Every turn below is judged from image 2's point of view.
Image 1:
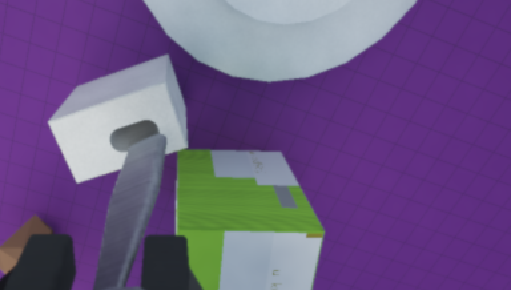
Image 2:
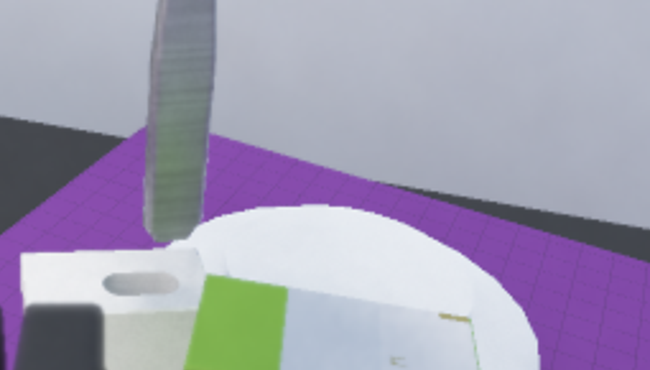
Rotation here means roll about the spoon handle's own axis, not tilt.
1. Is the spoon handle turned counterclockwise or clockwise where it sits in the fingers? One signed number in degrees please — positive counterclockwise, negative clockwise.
26
